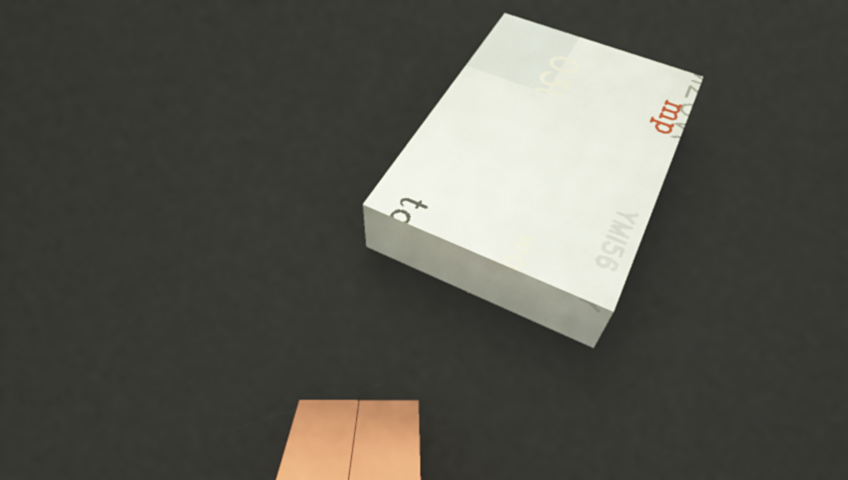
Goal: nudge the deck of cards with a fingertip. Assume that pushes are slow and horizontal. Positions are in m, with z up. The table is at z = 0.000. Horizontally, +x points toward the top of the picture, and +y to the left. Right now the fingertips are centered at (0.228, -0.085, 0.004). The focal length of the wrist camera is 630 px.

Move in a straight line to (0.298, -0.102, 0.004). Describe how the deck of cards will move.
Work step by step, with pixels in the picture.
The push goes from (359, 417) to (434, 178).
In the picture, it goes mostly up.
The center of mass is at (543, 157). Projected to the push's height, it's at (540, 168).
The push's line passes left of the center of mass.
Pushing up, left of the center of mass, turns it clockwise.
Answer: It slides, and turns clockwise by about 15° (seen from above).
